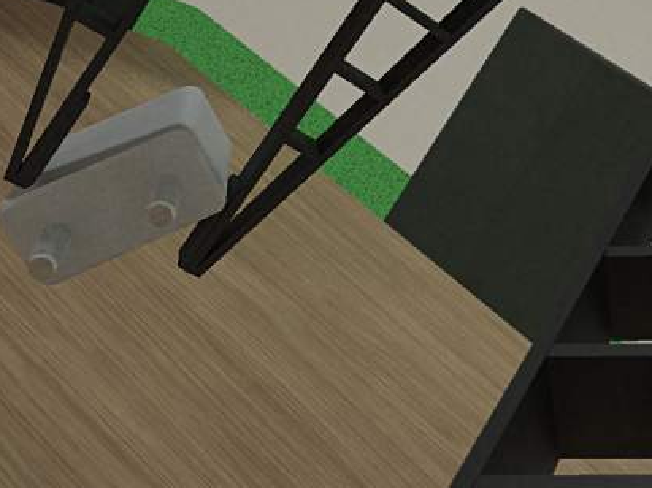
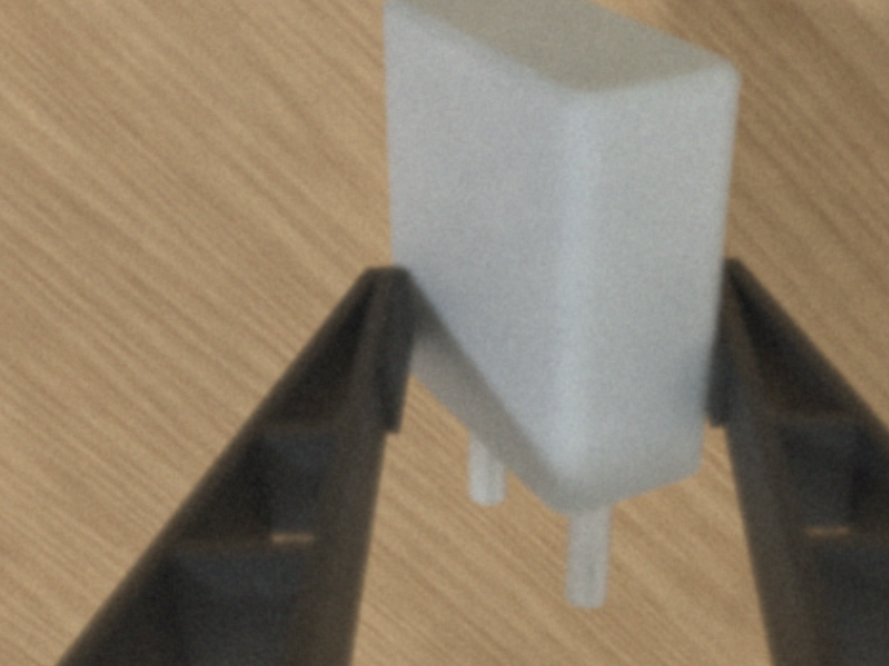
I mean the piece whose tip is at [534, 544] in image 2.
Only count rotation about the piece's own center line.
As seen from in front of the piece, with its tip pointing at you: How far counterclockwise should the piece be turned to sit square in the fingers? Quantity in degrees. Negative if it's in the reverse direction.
31.5
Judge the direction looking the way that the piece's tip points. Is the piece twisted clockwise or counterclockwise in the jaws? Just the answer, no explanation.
counterclockwise
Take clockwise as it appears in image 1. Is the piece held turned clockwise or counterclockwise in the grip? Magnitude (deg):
clockwise, 31.5 deg
